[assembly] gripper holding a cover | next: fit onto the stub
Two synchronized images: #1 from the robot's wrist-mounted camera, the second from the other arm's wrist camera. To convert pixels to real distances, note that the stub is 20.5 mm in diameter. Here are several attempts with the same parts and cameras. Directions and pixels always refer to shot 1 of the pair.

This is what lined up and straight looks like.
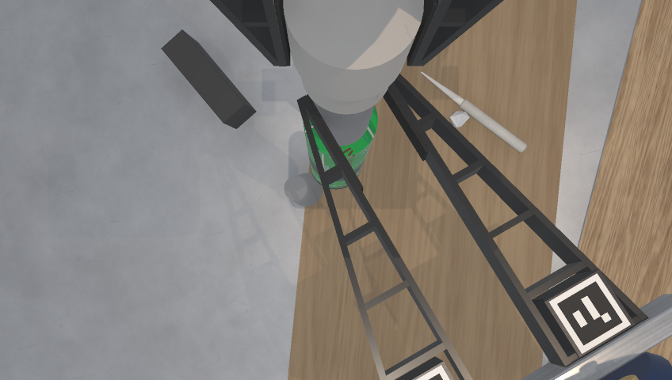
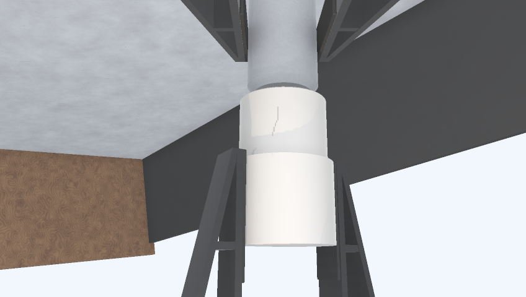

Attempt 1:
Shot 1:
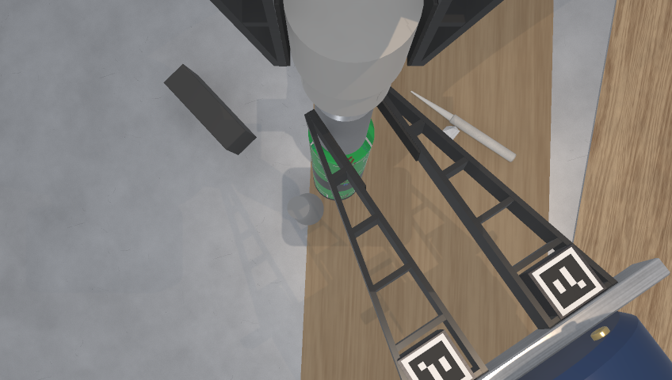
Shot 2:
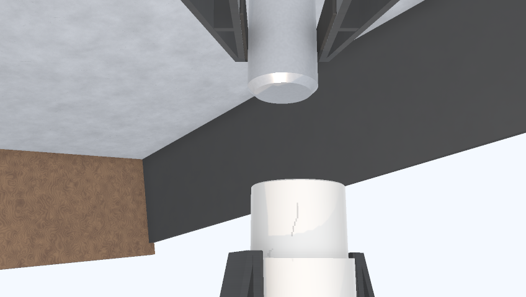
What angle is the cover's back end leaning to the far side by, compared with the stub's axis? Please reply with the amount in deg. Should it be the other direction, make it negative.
0
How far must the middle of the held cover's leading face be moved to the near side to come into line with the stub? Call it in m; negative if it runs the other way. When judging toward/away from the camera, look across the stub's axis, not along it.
-0.006
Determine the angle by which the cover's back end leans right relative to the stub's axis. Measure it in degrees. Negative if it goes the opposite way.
0
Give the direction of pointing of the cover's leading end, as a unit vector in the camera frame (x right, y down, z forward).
[-0.02, 0.16, 0.99]

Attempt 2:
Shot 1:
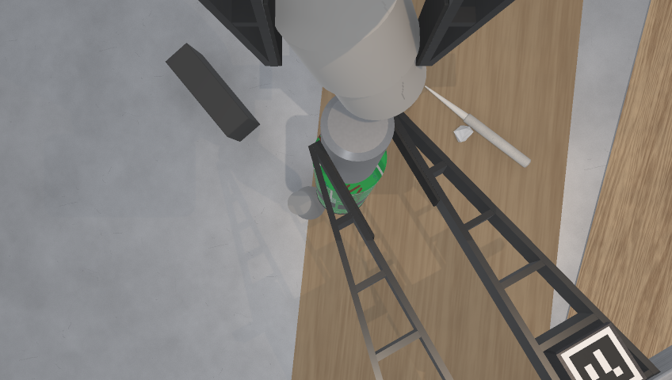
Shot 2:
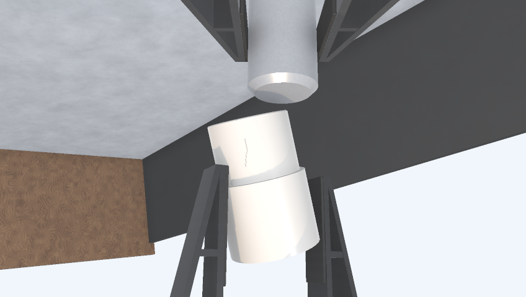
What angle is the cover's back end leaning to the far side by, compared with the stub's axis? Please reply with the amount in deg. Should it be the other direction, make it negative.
3
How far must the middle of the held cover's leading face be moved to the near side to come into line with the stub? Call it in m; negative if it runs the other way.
0.012
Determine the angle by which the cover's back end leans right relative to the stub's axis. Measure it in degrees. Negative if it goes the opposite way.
-21
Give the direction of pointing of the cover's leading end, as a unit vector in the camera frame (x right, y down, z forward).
[0.31, 0.25, 0.92]

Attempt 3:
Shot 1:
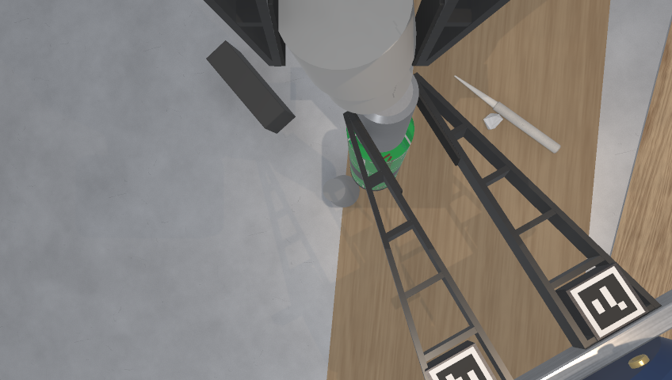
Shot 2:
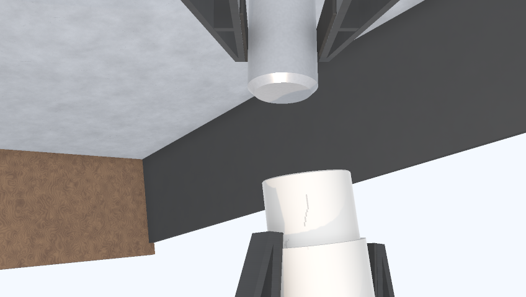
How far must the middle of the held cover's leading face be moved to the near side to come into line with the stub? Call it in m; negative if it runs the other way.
-0.002
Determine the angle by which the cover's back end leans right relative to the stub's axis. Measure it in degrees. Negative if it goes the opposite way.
-8
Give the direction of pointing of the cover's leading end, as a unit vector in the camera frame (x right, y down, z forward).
[0.18, 0.12, 0.98]
